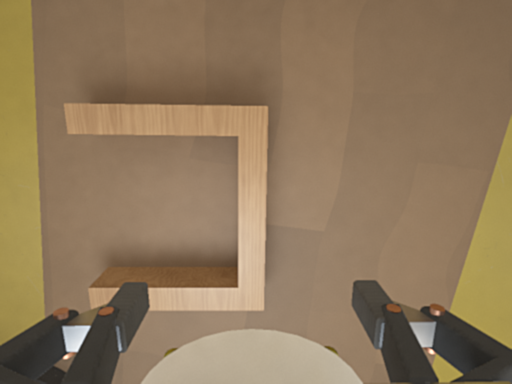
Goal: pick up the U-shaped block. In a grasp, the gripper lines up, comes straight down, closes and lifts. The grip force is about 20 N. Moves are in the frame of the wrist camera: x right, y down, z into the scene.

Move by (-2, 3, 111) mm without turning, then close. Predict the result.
It's held firmly, and lifts cleanly.

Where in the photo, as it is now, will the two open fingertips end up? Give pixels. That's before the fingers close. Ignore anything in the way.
(197, 250) and (304, 250)
